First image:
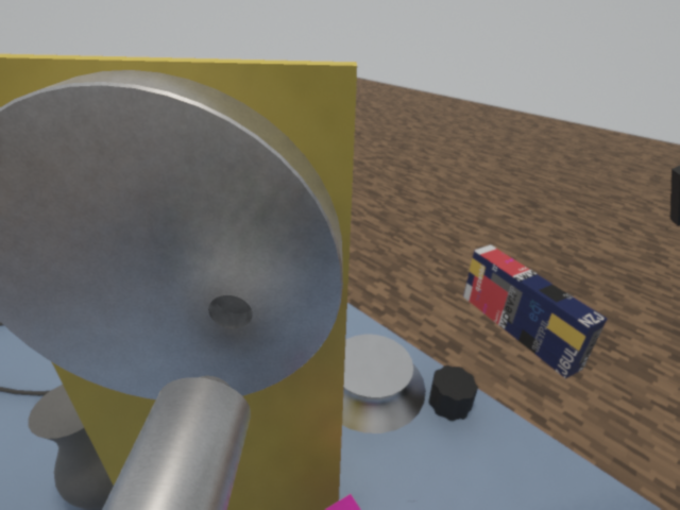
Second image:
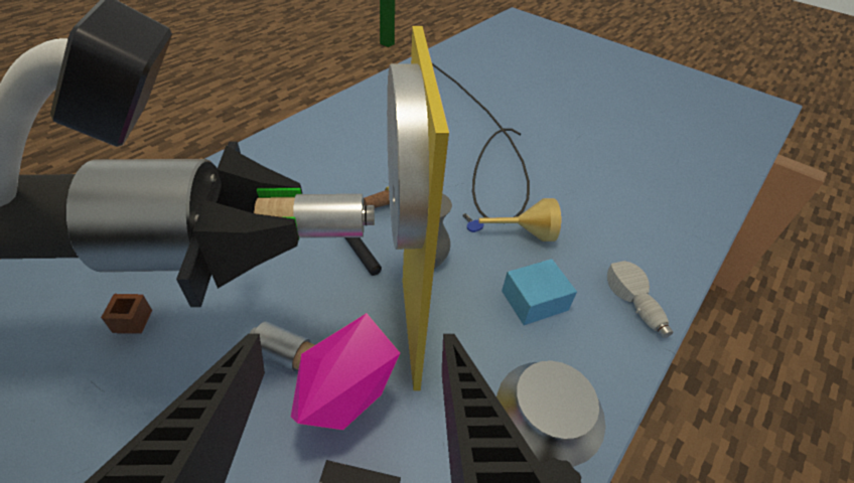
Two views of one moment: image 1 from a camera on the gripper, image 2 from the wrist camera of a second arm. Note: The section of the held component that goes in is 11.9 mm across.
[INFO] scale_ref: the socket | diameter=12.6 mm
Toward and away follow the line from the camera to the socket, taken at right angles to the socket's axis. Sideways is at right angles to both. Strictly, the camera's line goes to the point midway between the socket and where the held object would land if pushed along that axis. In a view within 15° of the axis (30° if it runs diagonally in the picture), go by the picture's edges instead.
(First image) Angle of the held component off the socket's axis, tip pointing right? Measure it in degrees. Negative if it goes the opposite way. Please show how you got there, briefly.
Tip at [211, 388]
30 mm back along its center line: [173, 494]
If it were straight, that would be at [179, 493]
The difference has a component of 5.4 px left
At about 4.42 px/mm, that's 5.4 / 4.42 = 1.2 mm
Its tail end leans asin(1.2 / 30) = 2° that way, so its tip points right
Answer: 2
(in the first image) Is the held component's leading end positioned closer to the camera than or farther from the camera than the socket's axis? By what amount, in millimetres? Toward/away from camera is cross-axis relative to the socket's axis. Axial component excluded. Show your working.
The first image: tip at [211, 388], socket at [230, 312]
The second image: tip at [374, 215], socket at [393, 195]
Let g be the gap along the axis, d the offset away from the first image's camera, and s the offset to the right in the first image
s ≈ 1.6 mm
In the first image it looks 22.5 mm out along the axis: 0.68 g + 0.73 d - 0.01 s = 22.5
In the second image it looks 12.0 mm out along the axis: 1.0 g + 0.05 d - 0.03 s = 12.0
Solving: g = 11.0 mm, d = 20.6 mm
Answer: farther, 20.6 mm
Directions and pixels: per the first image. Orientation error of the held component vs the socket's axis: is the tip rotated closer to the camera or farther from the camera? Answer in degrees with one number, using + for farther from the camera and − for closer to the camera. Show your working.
If it were straight, the held component would be seen about 53° from end-on
It's seen about 54° from end-on
Its tail end leans 54 - 53 = 1° farther from the camera, so its tip points closer to the camera
Answer: -1
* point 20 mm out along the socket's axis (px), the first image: [213, 365]
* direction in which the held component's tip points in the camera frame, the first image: [0.05, -0.56, 0.83]
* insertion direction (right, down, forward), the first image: [0.00, -0.54, 0.84]
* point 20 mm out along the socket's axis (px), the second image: [357, 196]
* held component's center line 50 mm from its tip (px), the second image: [288, 216]
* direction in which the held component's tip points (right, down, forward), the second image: [1.00, -0.01, 0.07]
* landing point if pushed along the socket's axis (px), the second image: [392, 214]
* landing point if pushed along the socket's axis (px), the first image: [220, 360]
